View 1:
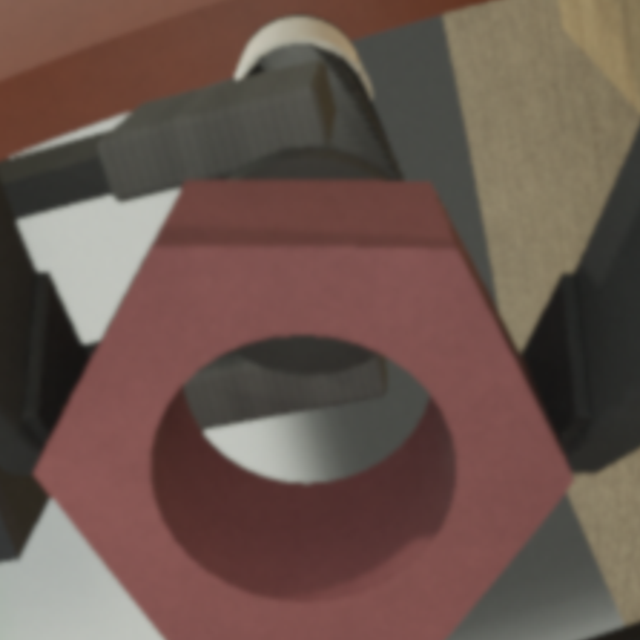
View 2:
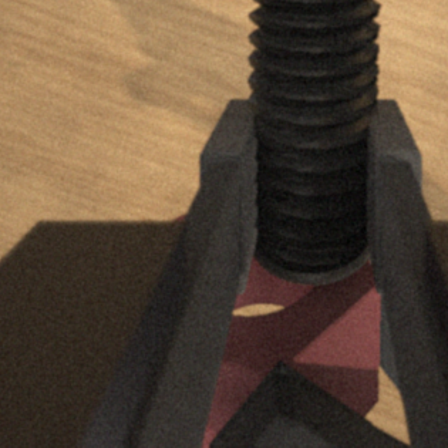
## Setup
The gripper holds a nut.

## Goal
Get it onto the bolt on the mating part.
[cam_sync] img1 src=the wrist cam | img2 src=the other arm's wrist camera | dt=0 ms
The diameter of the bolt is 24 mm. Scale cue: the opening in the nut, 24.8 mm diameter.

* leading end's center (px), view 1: [307, 372]
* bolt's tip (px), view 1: [308, 268]
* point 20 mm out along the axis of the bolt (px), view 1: [312, 352]
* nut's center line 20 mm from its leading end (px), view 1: [303, 475]
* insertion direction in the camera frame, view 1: [0.00, -0.47, 0.88]
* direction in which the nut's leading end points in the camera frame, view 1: [0.03, -0.47, 0.88]
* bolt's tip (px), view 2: [311, 235]
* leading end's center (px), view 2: [257, 254]
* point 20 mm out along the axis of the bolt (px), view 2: [309, 336]
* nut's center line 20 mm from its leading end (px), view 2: [256, 361]
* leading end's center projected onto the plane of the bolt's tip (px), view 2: [257, 244]
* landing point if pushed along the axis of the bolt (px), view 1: [306, 365]
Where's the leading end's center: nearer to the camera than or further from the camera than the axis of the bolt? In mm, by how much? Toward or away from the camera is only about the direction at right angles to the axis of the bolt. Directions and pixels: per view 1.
further, 10.0 mm
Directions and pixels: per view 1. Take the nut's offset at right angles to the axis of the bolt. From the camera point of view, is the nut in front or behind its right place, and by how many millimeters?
Behind, 10.0 mm
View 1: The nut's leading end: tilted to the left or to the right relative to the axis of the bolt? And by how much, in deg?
right, 2°
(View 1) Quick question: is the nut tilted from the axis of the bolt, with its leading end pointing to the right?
yes
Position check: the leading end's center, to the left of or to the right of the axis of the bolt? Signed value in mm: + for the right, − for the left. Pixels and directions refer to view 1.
-0.5
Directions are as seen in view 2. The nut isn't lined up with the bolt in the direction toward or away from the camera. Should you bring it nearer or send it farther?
Farther
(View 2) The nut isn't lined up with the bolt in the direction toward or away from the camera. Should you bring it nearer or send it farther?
Farther
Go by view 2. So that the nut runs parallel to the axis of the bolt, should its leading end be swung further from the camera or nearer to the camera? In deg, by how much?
nearer, 2°
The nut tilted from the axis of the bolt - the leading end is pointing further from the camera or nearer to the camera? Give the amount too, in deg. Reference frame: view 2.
further, 2°
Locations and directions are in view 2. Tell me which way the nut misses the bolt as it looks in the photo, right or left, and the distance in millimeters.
Left, 9.8 millimeters
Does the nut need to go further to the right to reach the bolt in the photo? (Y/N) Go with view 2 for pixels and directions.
Y
